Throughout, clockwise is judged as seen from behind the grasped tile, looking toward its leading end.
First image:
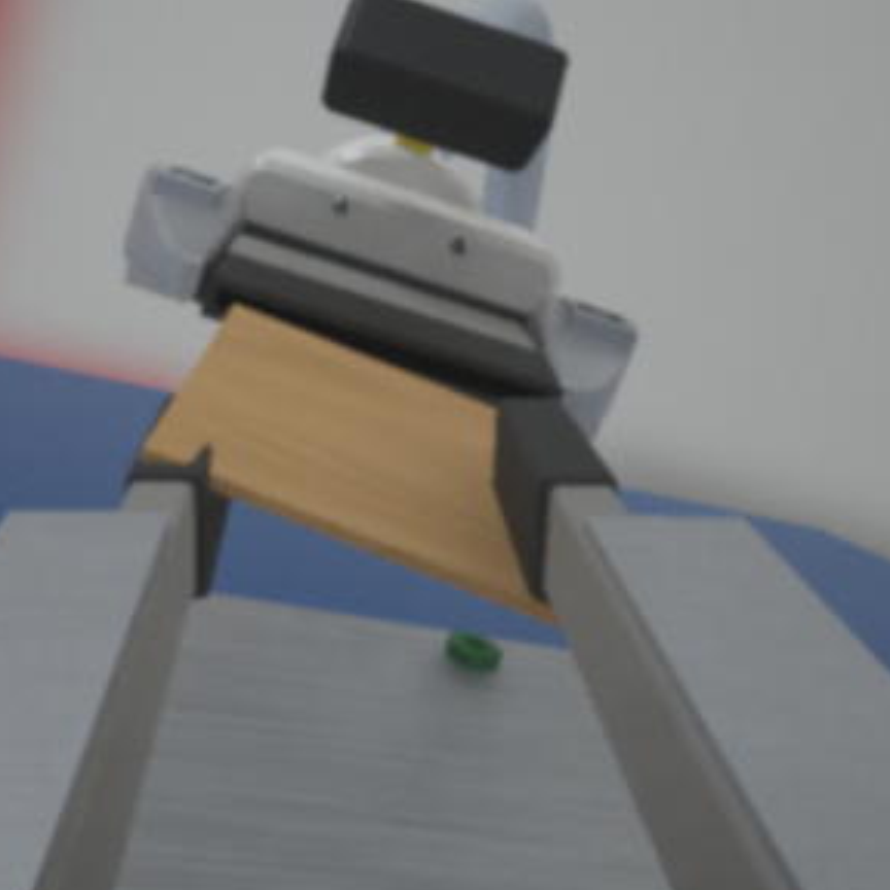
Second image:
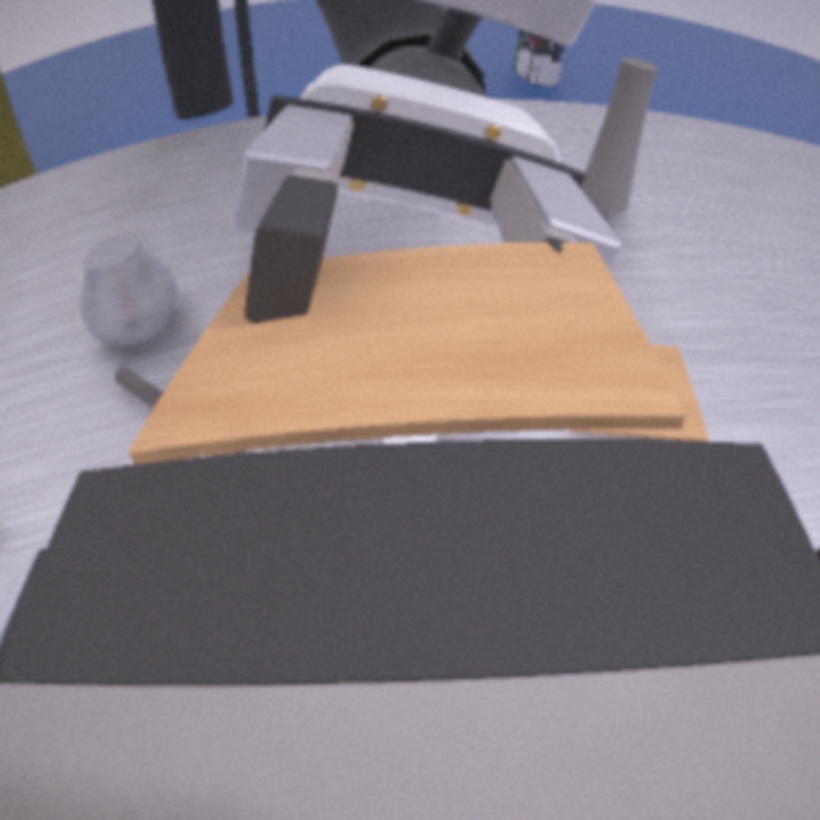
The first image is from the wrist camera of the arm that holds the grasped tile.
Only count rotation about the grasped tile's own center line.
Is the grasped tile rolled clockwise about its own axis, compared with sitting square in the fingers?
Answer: Yes
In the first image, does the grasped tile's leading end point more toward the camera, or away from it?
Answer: Away
